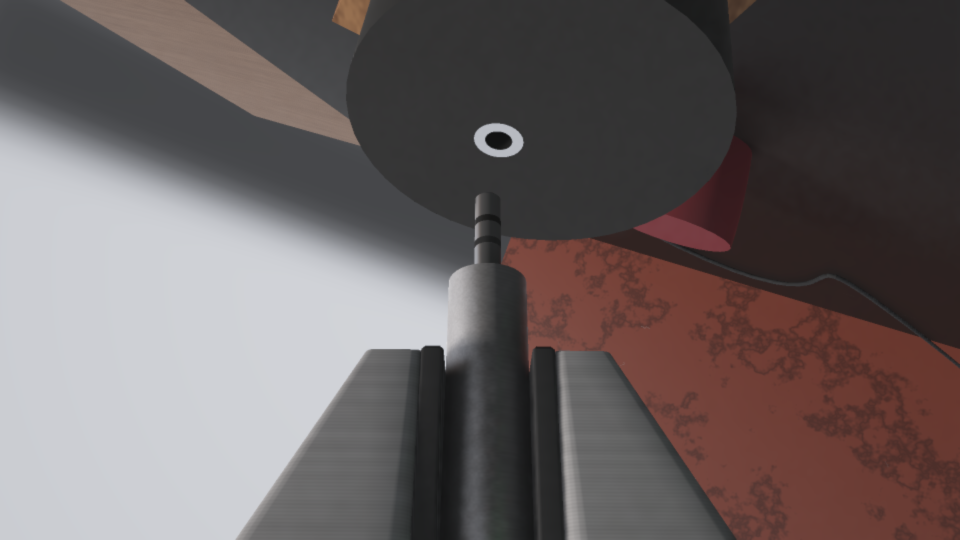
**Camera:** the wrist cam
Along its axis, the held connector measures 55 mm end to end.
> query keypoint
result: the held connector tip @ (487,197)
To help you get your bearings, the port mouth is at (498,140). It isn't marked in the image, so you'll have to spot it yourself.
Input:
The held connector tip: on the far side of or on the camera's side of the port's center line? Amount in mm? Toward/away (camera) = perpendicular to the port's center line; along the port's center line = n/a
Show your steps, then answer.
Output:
Tip at (487,197), port at (498,140)
Gap along the axis ≈ 14.3 mm
Pushed straight in, it lands at (499,121)
Its miss has a component of 19.1 px towards the camera
Scale that way ≈ 4.49 px/mm
Offset = 19.1 / 4.49 = 4.3 mm
=> Camera's side, 4.3 mm

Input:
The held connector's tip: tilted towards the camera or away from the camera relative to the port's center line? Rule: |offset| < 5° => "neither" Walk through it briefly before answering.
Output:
If it were straight, the held connector would be seen about 53° from end-on
It's seen about 52° from end-on
Its tail end leans 53 - 52 = 1° towards the camera, so its tip points away from the camera
=> neither

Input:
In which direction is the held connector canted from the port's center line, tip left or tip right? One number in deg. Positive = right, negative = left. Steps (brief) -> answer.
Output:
Tip at (487,197)
30 mm back along its center line: (487,401)
If it were straight, that would be at (457,400)
The difference has a component of 29.5 px right
At about 8.53 px/mm, that's 29.5 / 8.53 = 3.5 mm
Its tail end leans asin(3.5 / 30) = 7° that way, so its tip points left
=> -7

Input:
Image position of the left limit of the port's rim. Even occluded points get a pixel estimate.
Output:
(485,138)

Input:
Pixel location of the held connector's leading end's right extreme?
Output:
(496,197)

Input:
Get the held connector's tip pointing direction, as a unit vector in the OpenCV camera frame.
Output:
[0.01, -0.85, 0.53]

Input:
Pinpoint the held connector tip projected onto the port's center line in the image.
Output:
(487,215)

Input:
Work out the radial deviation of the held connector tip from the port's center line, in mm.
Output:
4.3 mm
